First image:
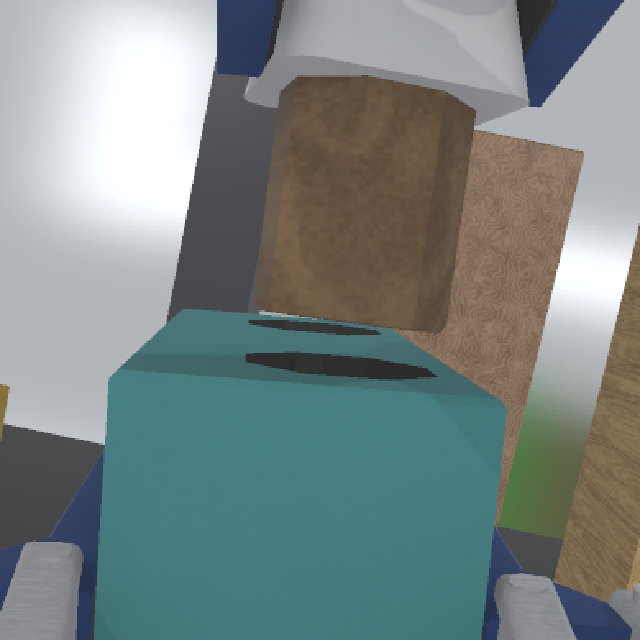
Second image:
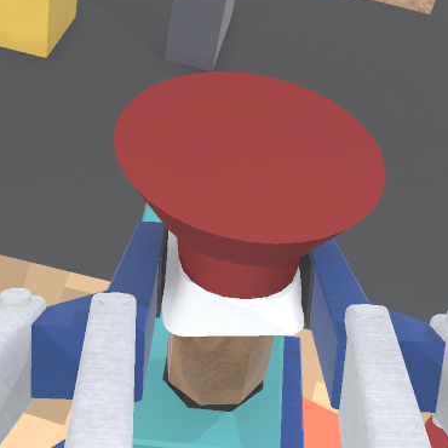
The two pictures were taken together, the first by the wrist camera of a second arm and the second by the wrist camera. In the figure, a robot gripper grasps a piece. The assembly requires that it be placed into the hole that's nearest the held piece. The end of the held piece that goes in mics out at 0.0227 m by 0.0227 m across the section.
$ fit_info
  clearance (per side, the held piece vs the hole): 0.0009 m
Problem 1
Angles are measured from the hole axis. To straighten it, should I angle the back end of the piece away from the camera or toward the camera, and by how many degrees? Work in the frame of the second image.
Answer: Toward the camera, 4 degrees
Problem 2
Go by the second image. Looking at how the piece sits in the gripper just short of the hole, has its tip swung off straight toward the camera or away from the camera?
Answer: Its tip has swung 4° toward the camera.
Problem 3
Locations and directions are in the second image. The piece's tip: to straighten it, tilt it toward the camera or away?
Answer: Away, by 4°.
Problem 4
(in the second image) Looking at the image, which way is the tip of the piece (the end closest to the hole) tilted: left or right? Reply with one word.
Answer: left
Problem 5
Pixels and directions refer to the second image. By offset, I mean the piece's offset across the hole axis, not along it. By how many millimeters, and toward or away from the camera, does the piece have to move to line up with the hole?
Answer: 4.4 mm away from the camera.
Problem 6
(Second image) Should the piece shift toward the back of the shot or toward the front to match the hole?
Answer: Toward the back
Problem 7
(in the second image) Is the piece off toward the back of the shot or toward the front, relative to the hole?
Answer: Toward the front
